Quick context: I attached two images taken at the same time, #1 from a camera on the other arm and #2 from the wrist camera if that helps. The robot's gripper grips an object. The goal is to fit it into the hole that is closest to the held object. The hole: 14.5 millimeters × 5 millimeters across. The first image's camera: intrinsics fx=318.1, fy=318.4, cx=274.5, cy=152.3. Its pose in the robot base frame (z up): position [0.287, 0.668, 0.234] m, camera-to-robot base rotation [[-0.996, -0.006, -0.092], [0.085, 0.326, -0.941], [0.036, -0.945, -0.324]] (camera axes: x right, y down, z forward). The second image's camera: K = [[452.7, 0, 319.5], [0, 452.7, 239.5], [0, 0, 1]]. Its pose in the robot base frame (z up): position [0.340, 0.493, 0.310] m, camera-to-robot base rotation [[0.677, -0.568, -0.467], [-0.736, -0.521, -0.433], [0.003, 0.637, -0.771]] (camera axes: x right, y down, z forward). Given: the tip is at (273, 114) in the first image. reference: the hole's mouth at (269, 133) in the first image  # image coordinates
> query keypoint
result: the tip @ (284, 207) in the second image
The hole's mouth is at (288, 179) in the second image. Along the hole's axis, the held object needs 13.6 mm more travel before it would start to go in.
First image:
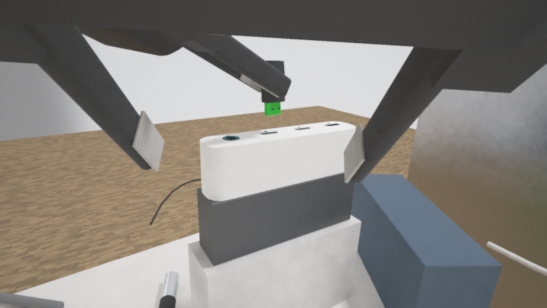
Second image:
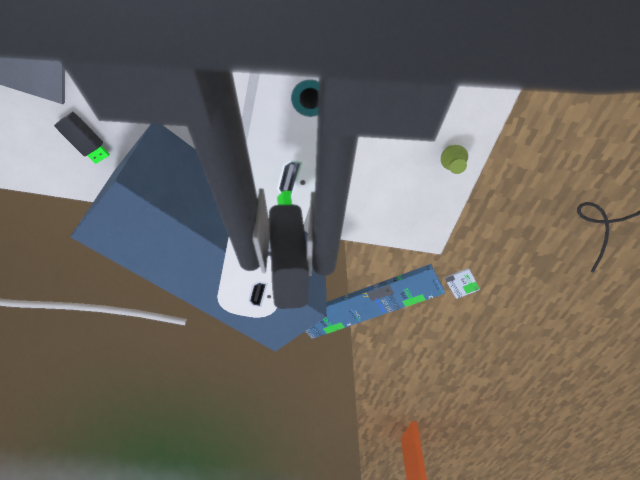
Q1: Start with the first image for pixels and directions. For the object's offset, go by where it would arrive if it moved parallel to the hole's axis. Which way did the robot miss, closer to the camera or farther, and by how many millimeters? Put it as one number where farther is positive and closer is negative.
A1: +1.5 mm

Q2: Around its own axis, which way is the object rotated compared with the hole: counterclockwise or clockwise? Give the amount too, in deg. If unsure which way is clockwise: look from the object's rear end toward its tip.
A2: counterclockwise, 13°

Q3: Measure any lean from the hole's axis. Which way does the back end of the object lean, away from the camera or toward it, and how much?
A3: Away from the camera, 6 degrees.

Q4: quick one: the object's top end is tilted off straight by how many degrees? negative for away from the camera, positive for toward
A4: -6°
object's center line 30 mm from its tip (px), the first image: (272, 71)
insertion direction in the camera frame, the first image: [-0.04, 0.95, 0.32]
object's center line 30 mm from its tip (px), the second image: (289, 270)
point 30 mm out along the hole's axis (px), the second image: (283, 231)
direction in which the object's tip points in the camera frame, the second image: [-0.11, -0.66, 0.75]
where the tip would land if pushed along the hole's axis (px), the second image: (286, 185)
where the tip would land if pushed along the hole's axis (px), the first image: (273, 132)

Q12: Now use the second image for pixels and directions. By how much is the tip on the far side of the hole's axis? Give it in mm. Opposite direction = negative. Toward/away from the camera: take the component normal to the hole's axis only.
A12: 3.0

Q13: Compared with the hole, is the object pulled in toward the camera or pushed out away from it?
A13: Pushed out
